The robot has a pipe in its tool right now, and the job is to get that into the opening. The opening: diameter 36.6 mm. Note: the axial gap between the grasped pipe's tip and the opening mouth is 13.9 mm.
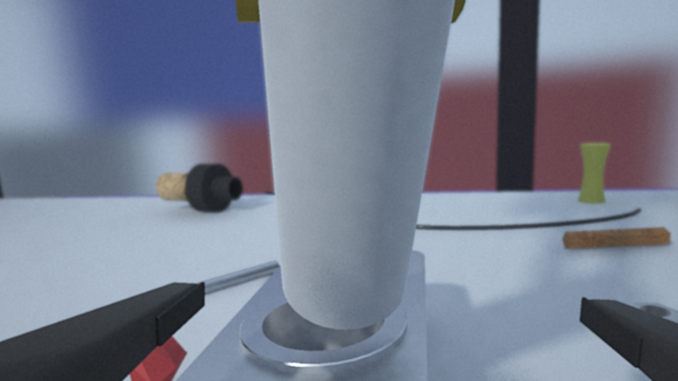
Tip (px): [344, 278]
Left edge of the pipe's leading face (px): [282, 280]
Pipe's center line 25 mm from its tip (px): [347, 209]
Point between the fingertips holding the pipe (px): [354, 15]
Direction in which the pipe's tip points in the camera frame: [-0.05, 0.79, 0.61]
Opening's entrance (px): [323, 318]
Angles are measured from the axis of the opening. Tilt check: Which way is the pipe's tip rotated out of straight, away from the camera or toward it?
The tip is rotated 26° away from the camera.
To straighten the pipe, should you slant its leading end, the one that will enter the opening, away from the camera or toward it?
toward
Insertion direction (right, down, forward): [0.05, 0.98, 0.20]
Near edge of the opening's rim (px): [324, 350]
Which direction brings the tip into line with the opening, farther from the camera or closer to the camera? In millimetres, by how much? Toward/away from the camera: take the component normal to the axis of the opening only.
4 mm farther
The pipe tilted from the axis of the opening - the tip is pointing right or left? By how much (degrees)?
3° left
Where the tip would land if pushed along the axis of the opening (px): [347, 322]
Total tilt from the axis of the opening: 27°
